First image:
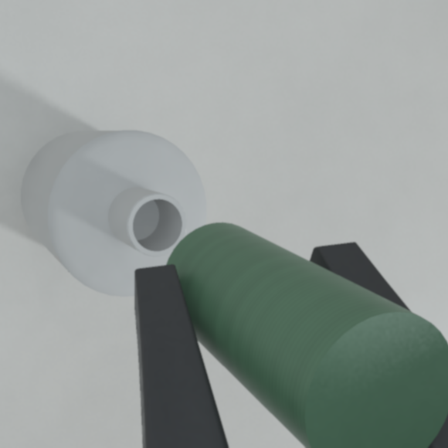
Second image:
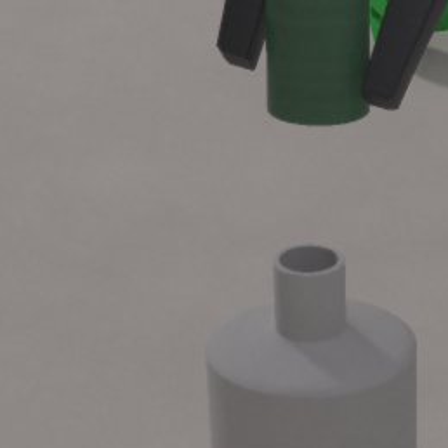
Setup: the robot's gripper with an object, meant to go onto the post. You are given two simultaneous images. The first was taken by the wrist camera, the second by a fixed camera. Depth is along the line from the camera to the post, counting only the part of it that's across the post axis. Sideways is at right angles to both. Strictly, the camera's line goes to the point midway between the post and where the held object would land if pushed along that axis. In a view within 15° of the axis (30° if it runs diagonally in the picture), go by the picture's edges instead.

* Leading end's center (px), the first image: [214, 277]
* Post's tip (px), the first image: [157, 225]
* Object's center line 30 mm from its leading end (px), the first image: [370, 388]
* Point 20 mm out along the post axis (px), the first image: [206, 245]
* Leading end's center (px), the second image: [318, 111]
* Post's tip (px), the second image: [308, 259]
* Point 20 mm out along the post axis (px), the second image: [305, 144]
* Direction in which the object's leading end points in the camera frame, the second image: [-0.03, 0.90, 0.43]
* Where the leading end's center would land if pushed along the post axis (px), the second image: [322, 250]
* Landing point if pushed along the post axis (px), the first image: [153, 245]
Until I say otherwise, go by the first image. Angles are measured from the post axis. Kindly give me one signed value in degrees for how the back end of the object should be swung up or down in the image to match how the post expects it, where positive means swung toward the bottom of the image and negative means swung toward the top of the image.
-5°
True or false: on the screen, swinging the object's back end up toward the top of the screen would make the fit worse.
False
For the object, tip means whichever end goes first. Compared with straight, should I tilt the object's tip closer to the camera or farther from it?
Farther from the camera.
